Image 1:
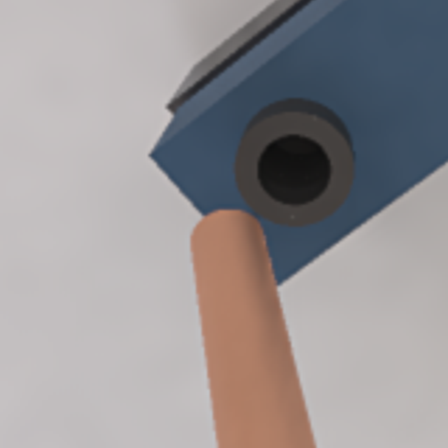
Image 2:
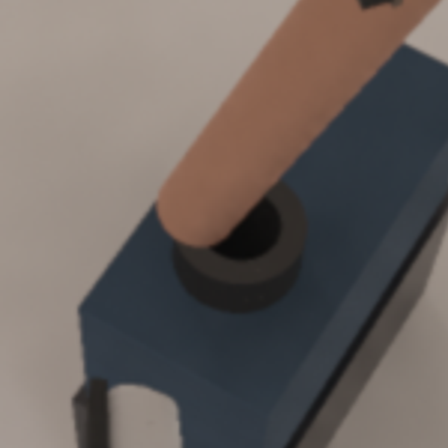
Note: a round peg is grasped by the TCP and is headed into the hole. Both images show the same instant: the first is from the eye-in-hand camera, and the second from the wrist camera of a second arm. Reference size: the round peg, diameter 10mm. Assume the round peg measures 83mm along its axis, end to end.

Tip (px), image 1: (227, 240)
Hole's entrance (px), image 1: (294, 170)
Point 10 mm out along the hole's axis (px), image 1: (291, 192)
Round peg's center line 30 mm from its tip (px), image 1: (257, 397)
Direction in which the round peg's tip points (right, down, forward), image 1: [-0.20, -0.51, 0.84]
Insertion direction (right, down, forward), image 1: [0.00, -0.31, 0.95]
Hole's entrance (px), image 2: (240, 224)
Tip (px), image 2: (196, 207)
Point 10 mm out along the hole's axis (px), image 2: (244, 184)
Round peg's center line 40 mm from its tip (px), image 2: (317, 60)
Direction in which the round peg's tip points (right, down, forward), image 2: [-0.29, 0.25, 0.93]
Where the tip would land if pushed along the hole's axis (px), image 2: (192, 271)
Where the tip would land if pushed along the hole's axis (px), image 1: (238, 199)
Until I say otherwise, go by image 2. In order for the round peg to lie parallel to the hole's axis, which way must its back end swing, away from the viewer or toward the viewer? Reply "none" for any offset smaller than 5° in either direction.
Away
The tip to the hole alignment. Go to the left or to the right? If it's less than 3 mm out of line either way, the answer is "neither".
Right
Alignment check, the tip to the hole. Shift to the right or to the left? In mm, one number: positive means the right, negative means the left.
5.8
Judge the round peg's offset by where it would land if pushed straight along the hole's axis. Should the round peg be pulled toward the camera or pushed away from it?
pushed
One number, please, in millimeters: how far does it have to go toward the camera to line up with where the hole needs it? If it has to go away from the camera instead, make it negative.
-7.7 mm
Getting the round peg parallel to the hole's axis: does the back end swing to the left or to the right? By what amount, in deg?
Left, 16°
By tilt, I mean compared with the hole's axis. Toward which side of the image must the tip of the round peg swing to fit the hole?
Right
